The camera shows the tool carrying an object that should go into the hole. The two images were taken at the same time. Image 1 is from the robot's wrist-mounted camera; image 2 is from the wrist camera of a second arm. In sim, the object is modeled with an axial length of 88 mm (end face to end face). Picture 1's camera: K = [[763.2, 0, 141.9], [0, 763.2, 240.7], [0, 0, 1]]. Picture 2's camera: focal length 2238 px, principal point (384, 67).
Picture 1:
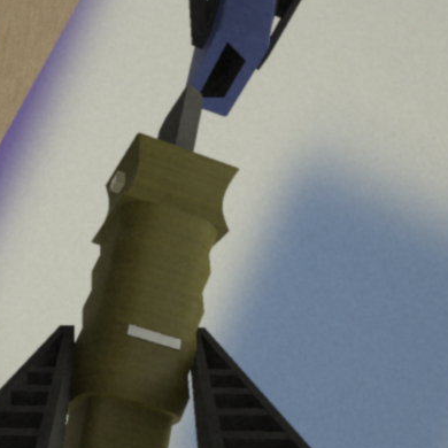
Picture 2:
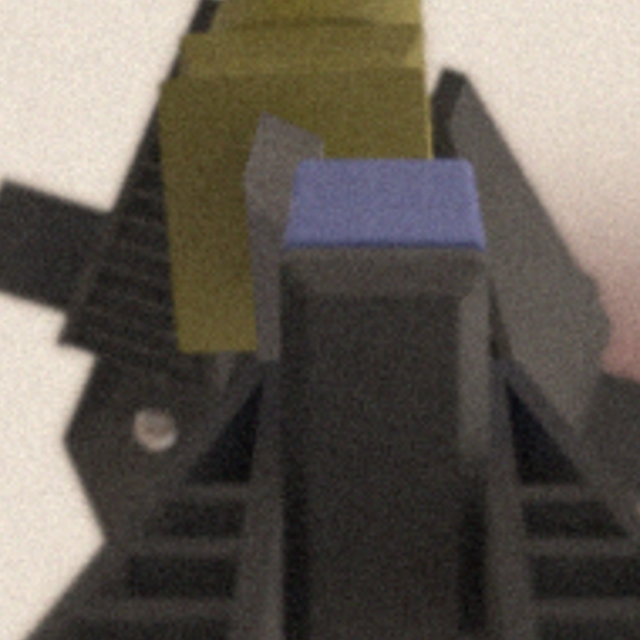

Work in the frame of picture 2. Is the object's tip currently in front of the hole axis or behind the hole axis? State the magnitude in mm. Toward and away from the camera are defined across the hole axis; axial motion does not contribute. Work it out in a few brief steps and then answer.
Picture 2: tip at (281, 300), hole at (383, 344)
Picture 1: tip at (184, 103), hole at (223, 75)
Let g be the gap along the axis, d the offset away from picture 2's camera, and s the offset to the right in picture 2
s ≈ -6.9 mm
In picture 2 it looks 2.9 mm out along the axis: 0.31 g - 0.95 d - 0.08 s = 2.9
In picture 1 it looks 6.9 mm out along the axis: 0.71 g - 0.7 d + 0.11 s = 6.9
Solving: g = 12.3 mm, d = 1.5 mm
=> Behind, 1.5 mm
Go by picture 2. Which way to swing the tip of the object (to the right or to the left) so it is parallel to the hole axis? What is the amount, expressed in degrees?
Right, 1 deg
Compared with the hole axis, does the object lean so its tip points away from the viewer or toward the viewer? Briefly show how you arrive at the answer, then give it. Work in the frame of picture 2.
Tip at (281, 300)
50 mm back along its center line: (321, 92)
If it were straight, that would be at (306, 140)
The difference has a component of 49.3 px toward the viewer
At about 10.89 px/mm, that's 49.3 / 10.89 = 4.5 mm
Its tail end leans asin(4.5 / 50) = 5° that way, so its tip points away from the viewer
=> Away
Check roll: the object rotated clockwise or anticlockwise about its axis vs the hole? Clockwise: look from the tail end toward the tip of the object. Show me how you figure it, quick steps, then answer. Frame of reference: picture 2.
Across its tip, its midline runs from (255, 302) to (307, 299)
Matched to the hole, that would run from (255, 300) to (307, 301)
So it's rolled about 3° clockwise
=> Clockwise
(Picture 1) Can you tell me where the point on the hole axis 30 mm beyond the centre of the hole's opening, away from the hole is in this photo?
(201, 186)
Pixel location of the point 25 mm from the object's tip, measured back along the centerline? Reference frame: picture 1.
(162, 209)
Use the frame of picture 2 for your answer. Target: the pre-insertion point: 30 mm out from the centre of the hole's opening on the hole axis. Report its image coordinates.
(383, 222)
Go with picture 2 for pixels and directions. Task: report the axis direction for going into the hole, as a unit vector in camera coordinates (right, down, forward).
[0.00, 0.19, -0.98]
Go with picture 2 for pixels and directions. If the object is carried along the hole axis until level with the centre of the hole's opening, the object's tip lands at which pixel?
(272, 357)
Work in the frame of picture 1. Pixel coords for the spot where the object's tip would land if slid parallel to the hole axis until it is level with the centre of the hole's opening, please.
(194, 61)
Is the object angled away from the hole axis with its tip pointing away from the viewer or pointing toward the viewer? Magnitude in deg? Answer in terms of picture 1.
Toward, 5 deg
